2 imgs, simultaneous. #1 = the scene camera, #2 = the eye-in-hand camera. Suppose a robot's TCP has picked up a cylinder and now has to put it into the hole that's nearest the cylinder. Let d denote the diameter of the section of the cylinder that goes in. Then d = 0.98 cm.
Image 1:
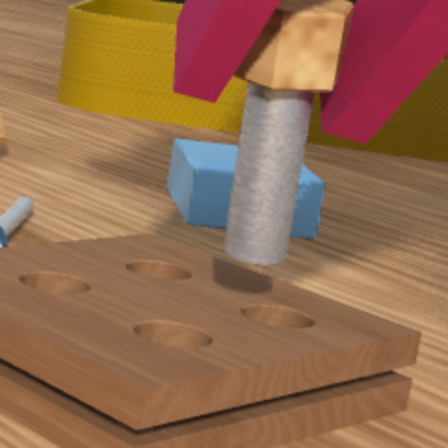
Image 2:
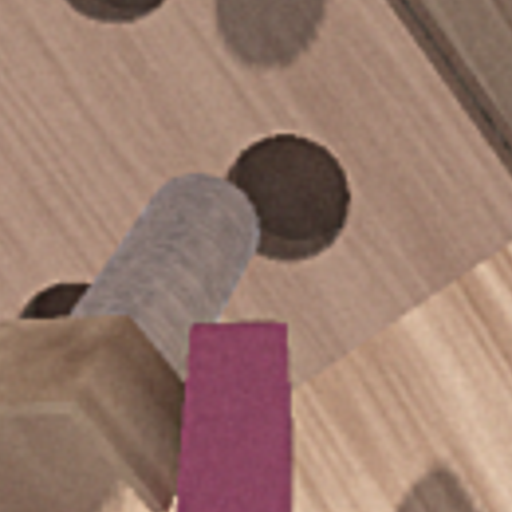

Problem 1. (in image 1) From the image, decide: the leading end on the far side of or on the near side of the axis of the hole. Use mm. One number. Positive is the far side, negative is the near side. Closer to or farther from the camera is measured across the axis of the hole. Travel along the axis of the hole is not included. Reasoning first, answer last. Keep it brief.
Image 1: leading end at (254, 251), hole at (277, 315)
Image 2: leading end at (202, 227), hole at (286, 197)
Let g be the gap along the axis, d the offset away from image 1's camera, and s the offset to the right in image 1
s ≈ -5.1 mm
In image 1 it looks 9.2 mm out along the axis: 0.96 g + 0.27 d = 9.2
In image 2 it looks 5.8 mm out along the axis: 0.33 g - 0.91 d - 0.25 s = 5.8
Solving: g = 10.0 mm, d = -1.4 mm
Answer: -1.4
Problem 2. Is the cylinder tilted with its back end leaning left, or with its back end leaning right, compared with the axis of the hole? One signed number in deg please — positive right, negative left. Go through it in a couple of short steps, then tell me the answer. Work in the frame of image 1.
Leading end at (254, 251)
30 mm back along its center line: (284, 64)
If it were straight, that would be at (286, 58)
The difference has a component of 0.2 px left
At about 6.87 px/mm, that's 0.2 / 6.87 = 0.0 mm
Its back end leans asin(0.0 / 30) = 0° that way
Answer: 0
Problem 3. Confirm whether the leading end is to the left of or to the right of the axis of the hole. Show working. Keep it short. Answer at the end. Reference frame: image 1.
Leading end at (254, 251), hole at (277, 315)
Gap along the axis ≈ 10.0 mm
Pushed straight in, it lands at (244, 312)
Its miss has a component of 32.9 px left
Scale that way ≈ 6.48 px/mm
Offset = 32.9 / 6.48 = 5.1 mm
Answer: left
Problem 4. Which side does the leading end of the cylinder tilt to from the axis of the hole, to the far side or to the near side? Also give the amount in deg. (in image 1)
far side, 10 degrees
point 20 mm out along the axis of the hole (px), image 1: (298, 191)
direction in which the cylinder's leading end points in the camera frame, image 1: [-0.08, 0.92, 0.39]
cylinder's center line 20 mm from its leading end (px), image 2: (124, 353)
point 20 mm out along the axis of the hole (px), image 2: (238, 270)
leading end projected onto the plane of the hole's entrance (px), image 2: (228, 193)
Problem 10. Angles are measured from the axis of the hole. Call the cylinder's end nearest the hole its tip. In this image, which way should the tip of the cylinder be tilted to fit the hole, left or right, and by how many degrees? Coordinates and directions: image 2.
Left, 3 degrees
